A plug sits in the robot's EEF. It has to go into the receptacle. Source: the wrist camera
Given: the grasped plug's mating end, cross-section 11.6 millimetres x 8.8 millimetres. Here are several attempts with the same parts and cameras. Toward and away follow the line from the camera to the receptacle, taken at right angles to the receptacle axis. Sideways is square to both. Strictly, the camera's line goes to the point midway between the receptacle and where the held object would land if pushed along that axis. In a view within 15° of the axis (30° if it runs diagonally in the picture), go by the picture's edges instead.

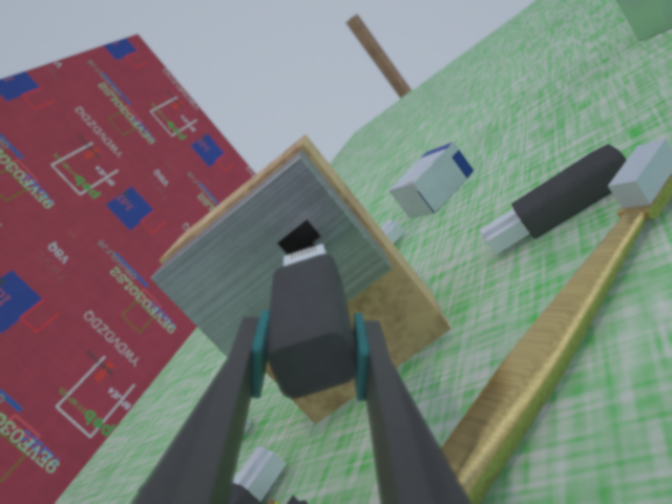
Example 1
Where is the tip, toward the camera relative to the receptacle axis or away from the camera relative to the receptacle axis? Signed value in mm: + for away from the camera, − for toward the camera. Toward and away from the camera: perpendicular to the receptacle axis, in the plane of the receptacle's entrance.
2.9

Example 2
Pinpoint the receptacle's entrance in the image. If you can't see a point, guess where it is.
(299, 239)

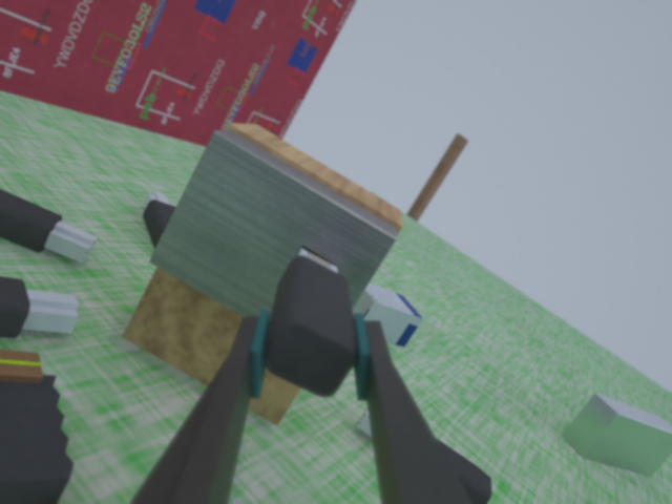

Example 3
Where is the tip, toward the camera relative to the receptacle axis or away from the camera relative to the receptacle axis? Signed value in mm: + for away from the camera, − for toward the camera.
0.0

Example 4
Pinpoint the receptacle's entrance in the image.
(314, 265)

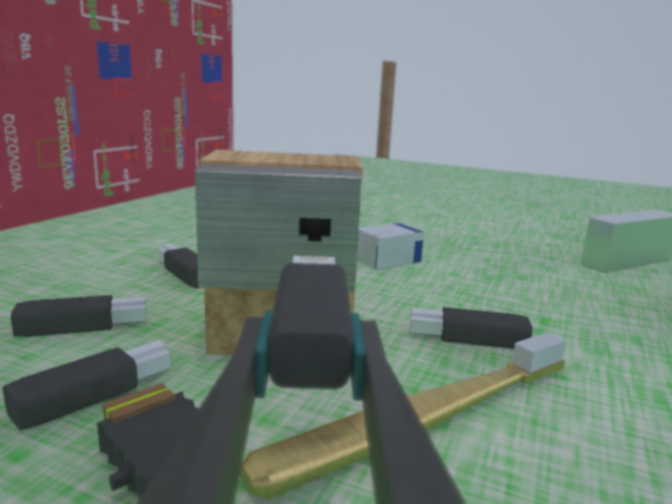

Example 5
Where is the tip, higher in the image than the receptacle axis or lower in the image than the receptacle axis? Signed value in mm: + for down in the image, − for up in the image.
0.0

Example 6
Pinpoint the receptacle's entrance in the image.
(315, 227)

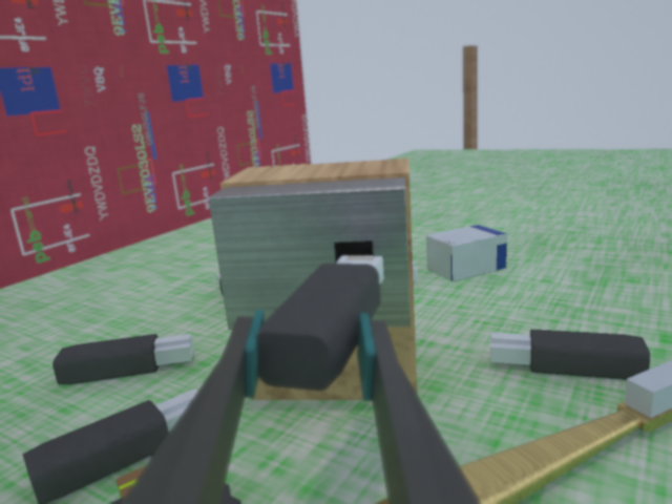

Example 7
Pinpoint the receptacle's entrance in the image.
(353, 252)

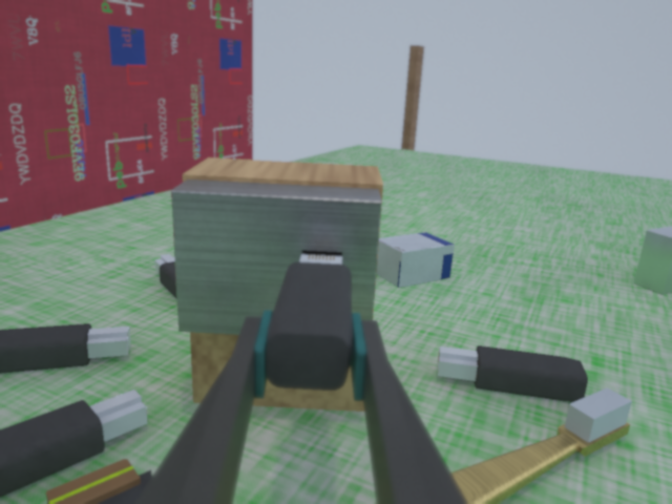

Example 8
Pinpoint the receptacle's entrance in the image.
(321, 262)

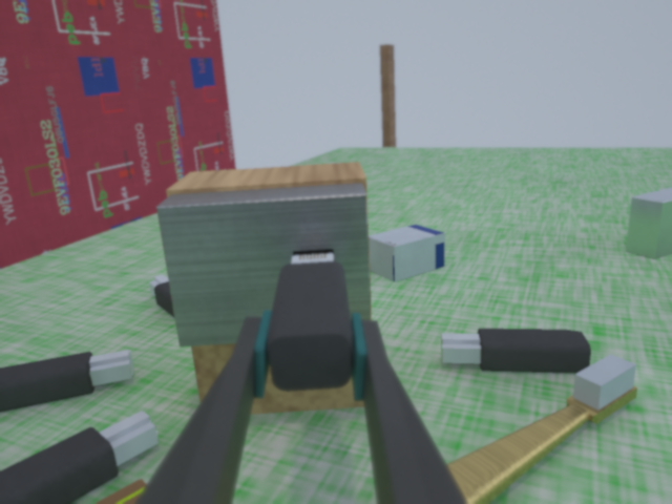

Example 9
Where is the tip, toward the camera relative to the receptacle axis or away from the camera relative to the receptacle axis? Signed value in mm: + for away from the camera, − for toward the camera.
-0.1

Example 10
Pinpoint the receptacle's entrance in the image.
(313, 261)

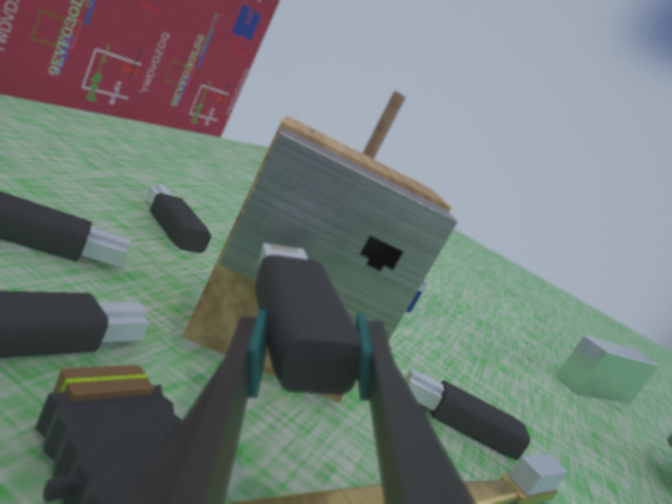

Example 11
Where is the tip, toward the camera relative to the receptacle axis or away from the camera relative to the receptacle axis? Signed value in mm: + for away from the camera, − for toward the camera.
-5.1

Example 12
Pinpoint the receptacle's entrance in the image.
(381, 252)

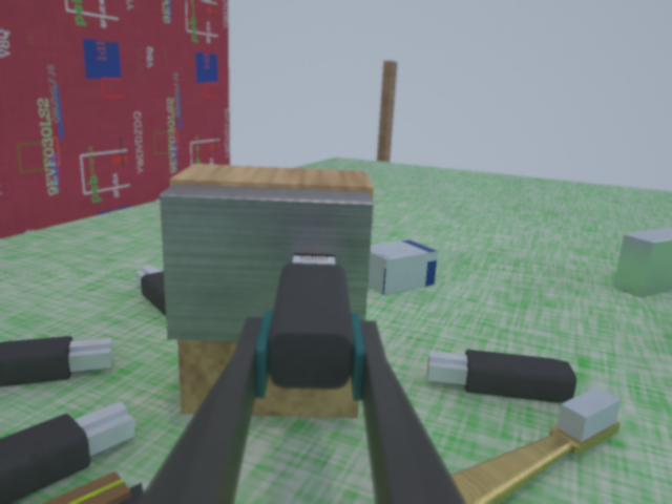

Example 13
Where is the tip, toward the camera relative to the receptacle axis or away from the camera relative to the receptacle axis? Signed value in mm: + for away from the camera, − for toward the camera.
0.0

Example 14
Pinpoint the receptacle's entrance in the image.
(313, 265)
